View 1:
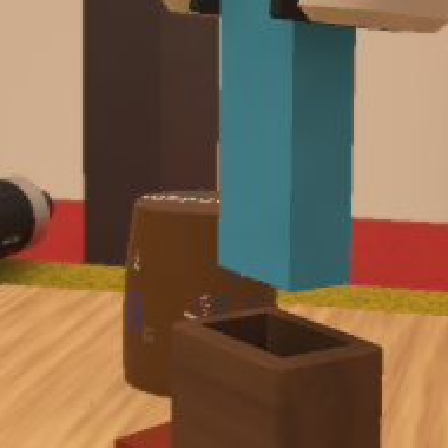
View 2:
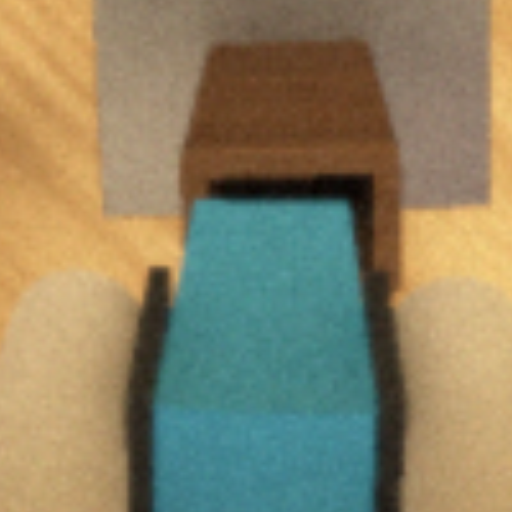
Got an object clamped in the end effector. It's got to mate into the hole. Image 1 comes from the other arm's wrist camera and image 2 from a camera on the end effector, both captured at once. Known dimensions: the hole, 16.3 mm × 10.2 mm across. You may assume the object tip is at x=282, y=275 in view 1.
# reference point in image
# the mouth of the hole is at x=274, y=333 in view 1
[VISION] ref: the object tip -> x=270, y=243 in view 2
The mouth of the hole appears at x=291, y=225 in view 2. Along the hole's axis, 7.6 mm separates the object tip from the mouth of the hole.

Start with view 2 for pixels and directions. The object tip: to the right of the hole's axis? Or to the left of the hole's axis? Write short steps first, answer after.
Tip at x=270, y=243, hole at x=291, y=225
Gap along the axis ≈ 7.6 mm
Pushed straight in, it lands at x=271, y=220
Its miss has a component of 20.2 px left
Scale that way ≈ 10.09 px/mm
Offset = 20.2 / 10.09 = 2.0 mm
Final answer: Left
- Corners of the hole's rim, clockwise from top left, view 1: x=199, y=324, x=267, y=312, x=353, y=344, x=282, y=358
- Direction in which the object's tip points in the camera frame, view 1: [0.00, 0.99, 0.15]
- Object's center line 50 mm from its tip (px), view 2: x=264, y=466
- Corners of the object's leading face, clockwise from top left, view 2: x=194, y=199, x=348, y=202, x=346, y=285, x=194, y=283
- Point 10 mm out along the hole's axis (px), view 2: x=292, y=255
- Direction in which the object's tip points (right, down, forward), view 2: [-0.01, -0.09, 1.00]
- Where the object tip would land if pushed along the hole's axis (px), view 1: x=281, y=338
